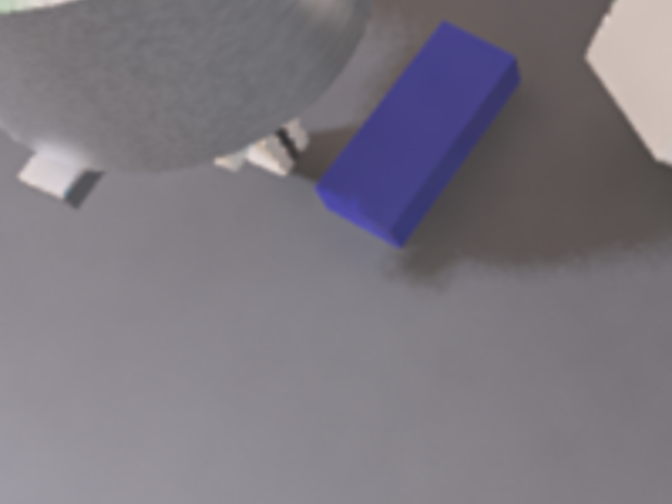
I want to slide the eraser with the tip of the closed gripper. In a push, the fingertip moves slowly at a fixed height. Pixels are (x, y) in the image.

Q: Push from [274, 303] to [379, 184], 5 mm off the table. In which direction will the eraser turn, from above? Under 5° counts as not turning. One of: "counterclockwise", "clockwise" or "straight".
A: straight
